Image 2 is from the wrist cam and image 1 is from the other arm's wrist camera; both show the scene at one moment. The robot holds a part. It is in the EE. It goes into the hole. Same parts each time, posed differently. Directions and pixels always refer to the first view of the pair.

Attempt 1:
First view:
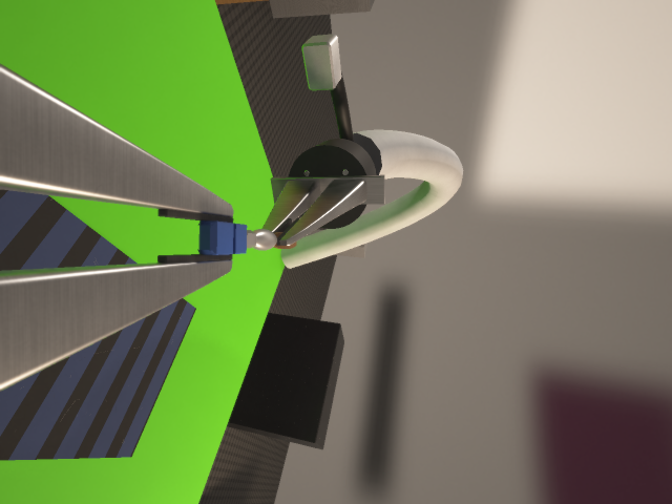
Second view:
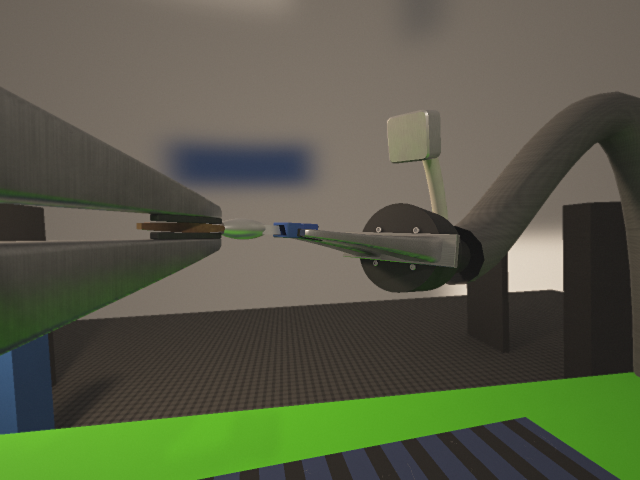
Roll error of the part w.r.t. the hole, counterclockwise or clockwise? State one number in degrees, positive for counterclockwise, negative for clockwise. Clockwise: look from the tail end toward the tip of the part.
0
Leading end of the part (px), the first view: [242, 239]

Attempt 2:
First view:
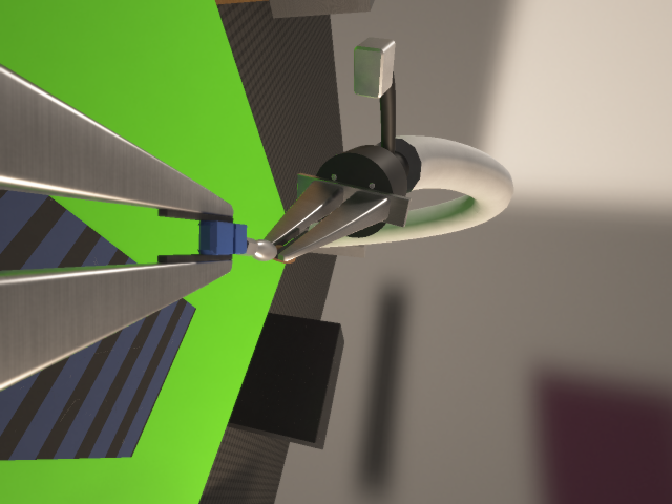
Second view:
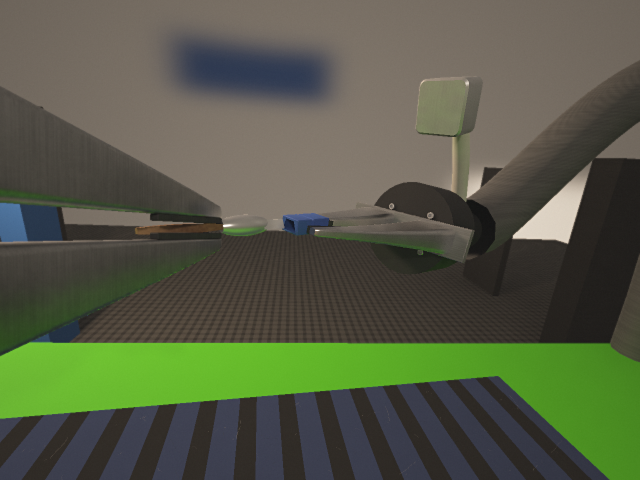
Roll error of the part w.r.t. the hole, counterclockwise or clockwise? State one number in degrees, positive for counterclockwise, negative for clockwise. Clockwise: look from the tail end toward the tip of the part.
14
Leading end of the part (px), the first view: [243, 246]

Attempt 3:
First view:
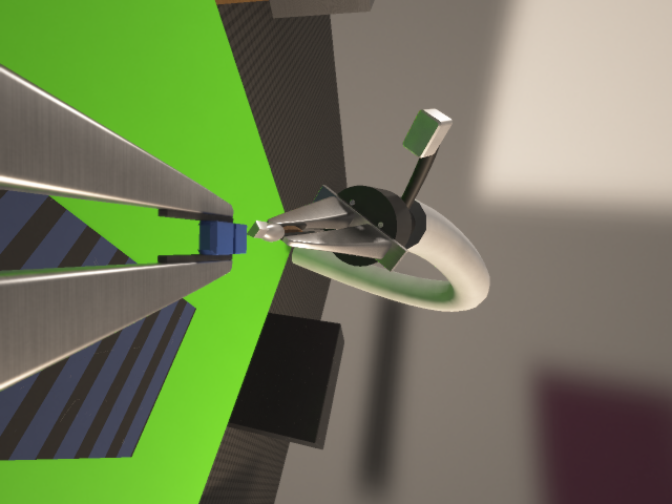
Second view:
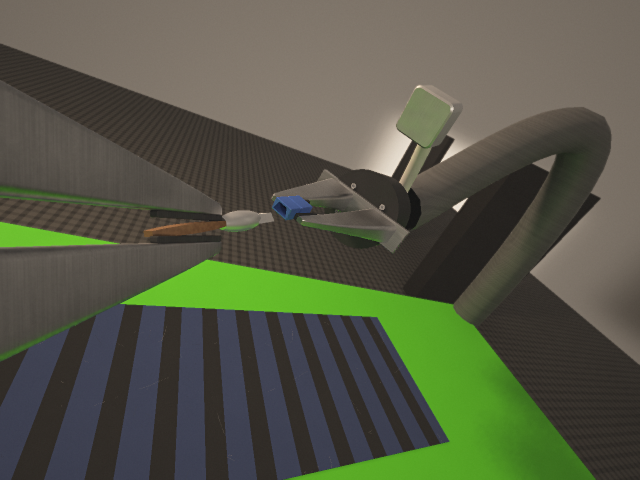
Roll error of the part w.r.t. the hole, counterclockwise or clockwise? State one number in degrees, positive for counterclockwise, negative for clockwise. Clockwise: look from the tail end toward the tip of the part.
37
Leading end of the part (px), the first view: [253, 230]

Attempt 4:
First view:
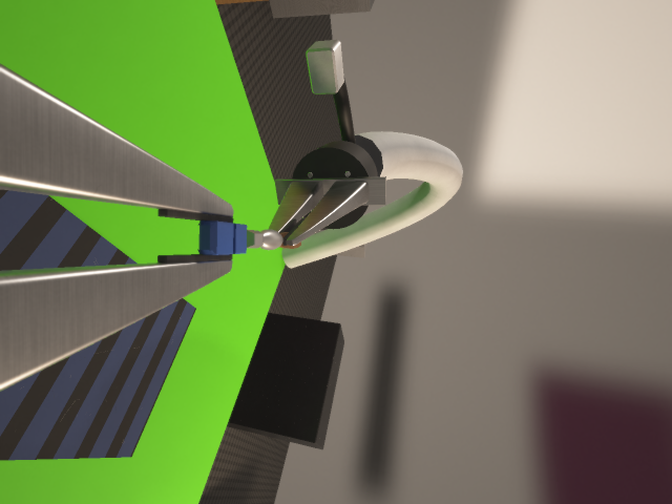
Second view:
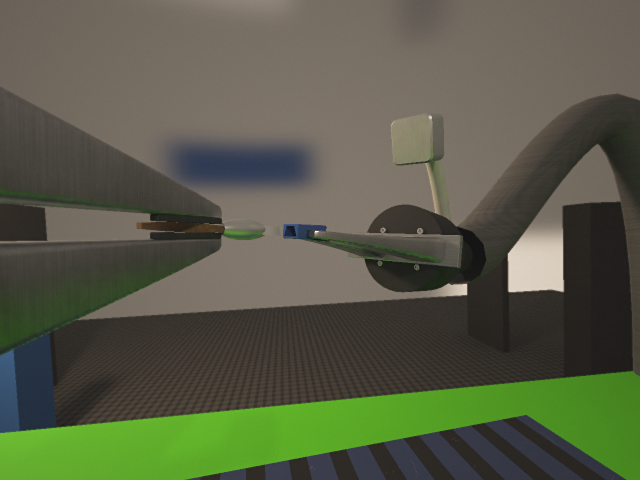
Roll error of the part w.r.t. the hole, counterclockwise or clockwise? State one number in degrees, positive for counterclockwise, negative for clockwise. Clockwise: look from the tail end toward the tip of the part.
0
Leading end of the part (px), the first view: [250, 239]

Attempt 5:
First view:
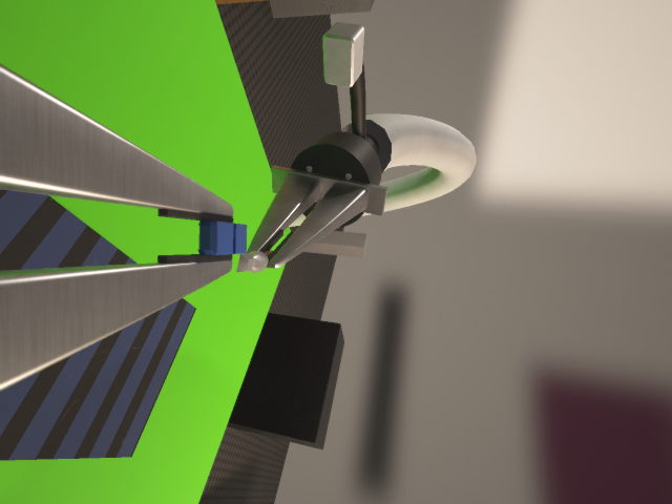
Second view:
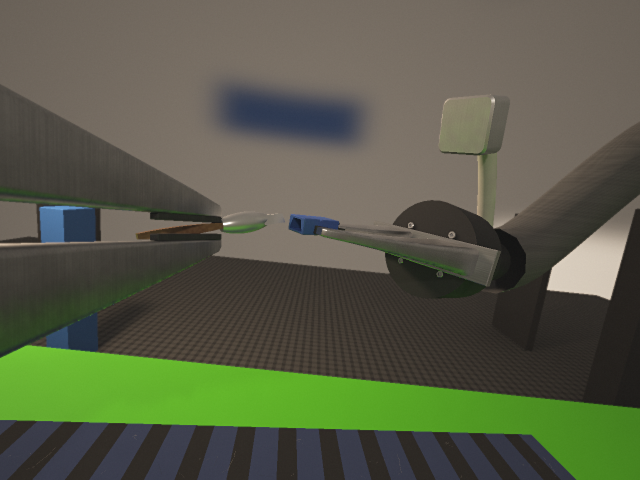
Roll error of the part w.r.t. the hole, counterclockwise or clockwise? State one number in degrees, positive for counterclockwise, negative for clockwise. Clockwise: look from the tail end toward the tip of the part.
11
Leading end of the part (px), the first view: [242, 264]
